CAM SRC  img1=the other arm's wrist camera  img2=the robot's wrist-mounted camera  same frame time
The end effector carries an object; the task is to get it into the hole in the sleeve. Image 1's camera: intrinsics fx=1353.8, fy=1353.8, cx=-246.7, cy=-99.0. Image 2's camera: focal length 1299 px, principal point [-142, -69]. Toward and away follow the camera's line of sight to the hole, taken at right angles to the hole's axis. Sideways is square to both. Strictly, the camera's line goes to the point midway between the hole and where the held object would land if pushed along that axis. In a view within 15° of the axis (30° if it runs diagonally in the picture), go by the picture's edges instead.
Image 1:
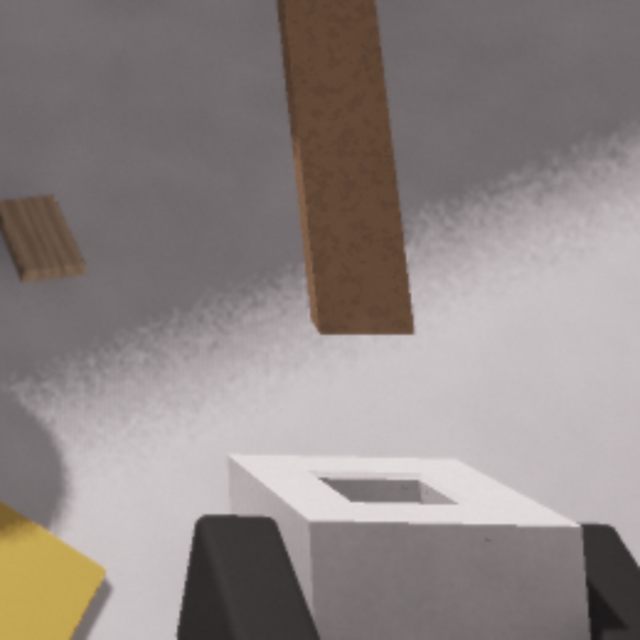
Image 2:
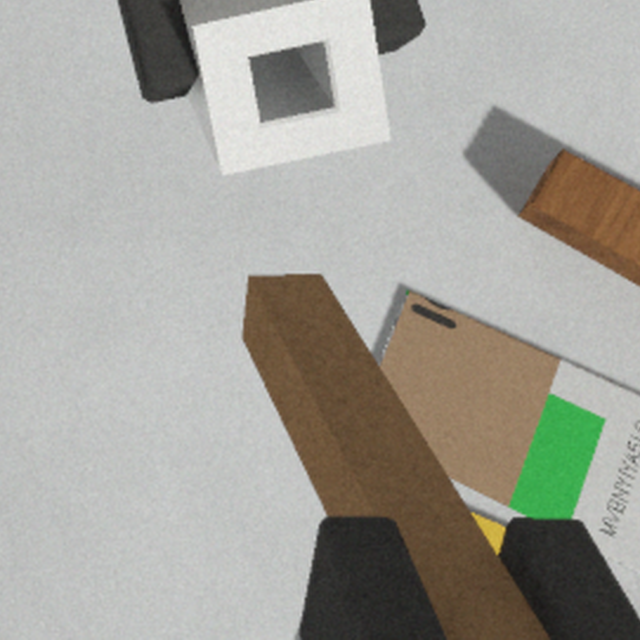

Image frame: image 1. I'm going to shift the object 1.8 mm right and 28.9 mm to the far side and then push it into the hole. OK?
Not yet. That move goes the wrong way. Tilt the object's back end 3.1 degrees right, pivoting on its tip. Twist it 14.5 degrees counterclockwise, as seen from its back end. Shift the object 1.8 mm right and 28.9 mm to the near side. Then slide it straight in.
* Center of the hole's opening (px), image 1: [388, 487]
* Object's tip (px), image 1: [361, 327]
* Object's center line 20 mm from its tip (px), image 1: [341, 158]
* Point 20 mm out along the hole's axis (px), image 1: [375, 278]
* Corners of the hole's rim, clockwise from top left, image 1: [314, 472], [419, 474], [468, 503], [355, 500]
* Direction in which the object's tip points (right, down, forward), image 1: [0.05, 0.99, -0.16]
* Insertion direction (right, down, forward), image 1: [-0.01, 0.99, -0.16]
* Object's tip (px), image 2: [281, 306]
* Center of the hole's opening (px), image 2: [292, 84]
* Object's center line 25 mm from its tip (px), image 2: [347, 426]
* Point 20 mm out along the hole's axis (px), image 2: [336, 152]
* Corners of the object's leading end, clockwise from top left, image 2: [248, 274], [321, 274], [314, 337], [241, 338]
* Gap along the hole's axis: 11.3 mm
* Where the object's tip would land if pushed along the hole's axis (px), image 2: [261, 260]
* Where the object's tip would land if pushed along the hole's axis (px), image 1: [366, 426]

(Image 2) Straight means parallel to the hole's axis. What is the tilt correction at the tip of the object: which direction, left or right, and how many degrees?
Right, 3.1°

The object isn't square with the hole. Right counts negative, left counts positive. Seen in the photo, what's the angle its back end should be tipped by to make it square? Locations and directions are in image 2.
3.1°
